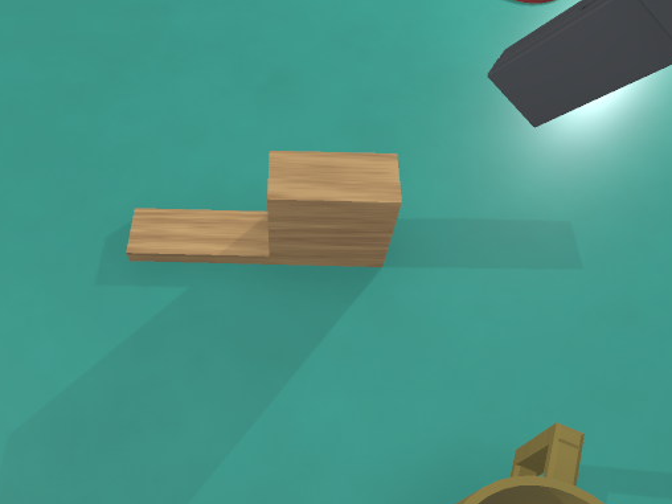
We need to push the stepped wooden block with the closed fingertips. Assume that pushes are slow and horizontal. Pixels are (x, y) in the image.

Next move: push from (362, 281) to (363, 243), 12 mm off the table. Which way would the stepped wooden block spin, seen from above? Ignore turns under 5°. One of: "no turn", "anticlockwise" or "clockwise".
anticlockwise
